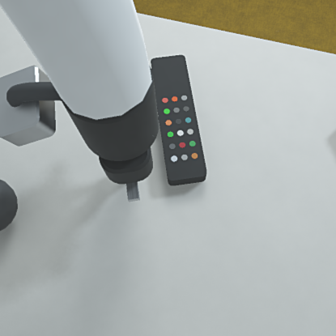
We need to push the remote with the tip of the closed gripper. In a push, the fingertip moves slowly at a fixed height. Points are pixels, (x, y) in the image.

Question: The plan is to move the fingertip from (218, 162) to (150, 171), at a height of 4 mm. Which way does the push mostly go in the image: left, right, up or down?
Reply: left

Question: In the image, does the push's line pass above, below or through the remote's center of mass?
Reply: Below it

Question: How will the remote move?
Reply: It slides, and turns clockwise by about 40° (seen from above).
